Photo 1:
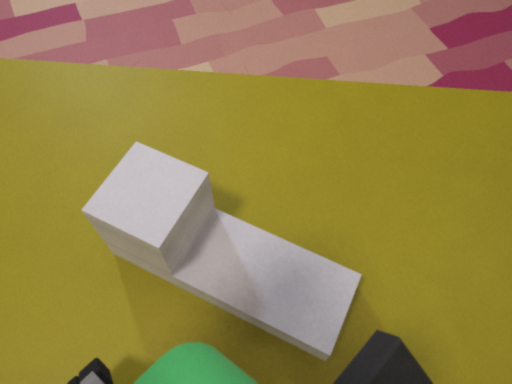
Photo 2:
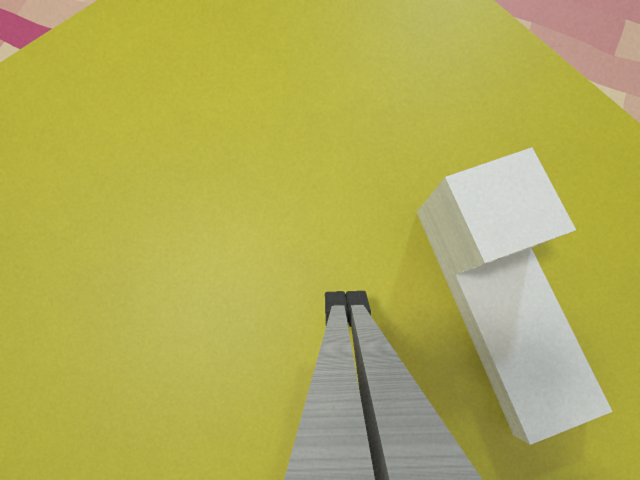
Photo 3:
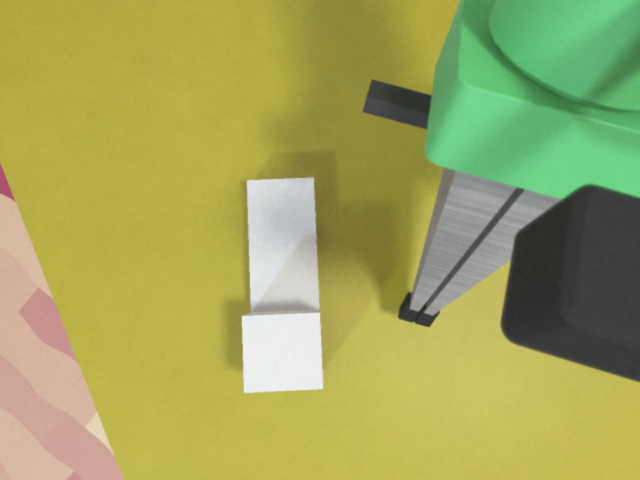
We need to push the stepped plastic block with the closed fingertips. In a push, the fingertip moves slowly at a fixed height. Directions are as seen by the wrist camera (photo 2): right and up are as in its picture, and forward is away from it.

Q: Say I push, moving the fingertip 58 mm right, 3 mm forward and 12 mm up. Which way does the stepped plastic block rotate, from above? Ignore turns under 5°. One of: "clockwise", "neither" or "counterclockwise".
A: neither

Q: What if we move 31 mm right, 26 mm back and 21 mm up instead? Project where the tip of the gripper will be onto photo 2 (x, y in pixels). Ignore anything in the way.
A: [436, 251]

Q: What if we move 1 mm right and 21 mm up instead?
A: [348, 249]

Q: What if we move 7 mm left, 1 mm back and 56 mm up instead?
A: [327, 166]
